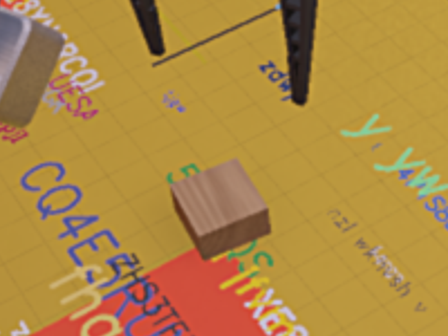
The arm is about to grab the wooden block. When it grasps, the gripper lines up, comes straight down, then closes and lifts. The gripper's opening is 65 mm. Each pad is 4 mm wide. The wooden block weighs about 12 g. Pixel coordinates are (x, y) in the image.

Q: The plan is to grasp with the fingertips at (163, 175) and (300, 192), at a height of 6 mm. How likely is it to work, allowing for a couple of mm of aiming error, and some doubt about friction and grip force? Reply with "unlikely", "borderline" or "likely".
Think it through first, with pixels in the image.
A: Way in: clear.
The fingers overlap it by 11 mm from their tips.
They meet a corner or a slope.
That's too steep for friction to hold.
Answer: unlikely
